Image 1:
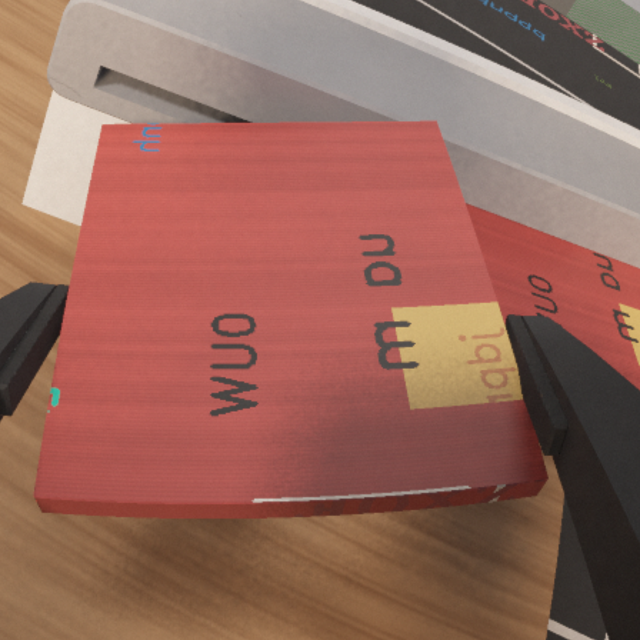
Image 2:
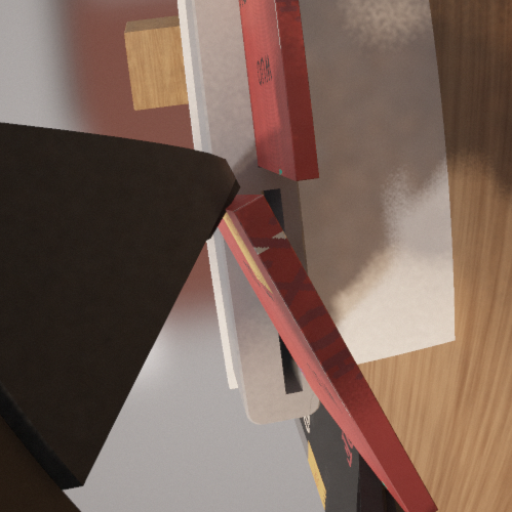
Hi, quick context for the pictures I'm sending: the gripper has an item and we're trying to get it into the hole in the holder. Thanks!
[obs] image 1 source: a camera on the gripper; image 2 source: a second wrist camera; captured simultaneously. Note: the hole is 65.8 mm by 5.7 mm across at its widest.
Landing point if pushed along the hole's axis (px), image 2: [264, 292]
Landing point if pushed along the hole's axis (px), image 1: [272, 118]
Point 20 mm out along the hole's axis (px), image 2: [298, 319]
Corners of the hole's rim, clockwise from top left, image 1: [100, 65], [401, 178], [388, 197], [93, 87]
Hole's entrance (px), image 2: [283, 297]

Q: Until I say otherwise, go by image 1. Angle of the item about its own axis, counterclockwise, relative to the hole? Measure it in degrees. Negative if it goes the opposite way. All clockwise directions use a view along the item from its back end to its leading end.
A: 21

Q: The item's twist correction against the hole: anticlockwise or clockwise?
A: The twist correction is clockwise.
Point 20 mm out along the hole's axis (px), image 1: [240, 197]
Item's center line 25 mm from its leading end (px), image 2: [284, 315]
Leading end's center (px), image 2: [267, 297]
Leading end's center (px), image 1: [270, 132]

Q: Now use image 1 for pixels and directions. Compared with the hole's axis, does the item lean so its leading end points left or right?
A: Left

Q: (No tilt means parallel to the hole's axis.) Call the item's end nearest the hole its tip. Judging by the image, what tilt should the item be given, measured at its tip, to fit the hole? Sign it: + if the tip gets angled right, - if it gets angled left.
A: 6°

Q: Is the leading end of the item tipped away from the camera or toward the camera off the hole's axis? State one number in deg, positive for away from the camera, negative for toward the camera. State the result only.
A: -2

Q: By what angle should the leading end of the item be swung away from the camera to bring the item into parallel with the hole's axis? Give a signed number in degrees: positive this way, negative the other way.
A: 2
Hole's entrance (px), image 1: [250, 134]

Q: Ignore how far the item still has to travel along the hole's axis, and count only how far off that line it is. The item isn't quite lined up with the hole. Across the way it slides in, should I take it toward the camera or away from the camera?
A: away

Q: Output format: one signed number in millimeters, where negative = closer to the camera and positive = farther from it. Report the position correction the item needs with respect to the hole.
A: 4
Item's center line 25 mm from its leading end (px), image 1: [277, 222]

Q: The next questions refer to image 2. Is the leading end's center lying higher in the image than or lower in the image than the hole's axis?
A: Higher

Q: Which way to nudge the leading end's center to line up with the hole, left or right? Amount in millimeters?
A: Right, 6 mm

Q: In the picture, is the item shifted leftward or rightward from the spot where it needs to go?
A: It's shifted leftward.
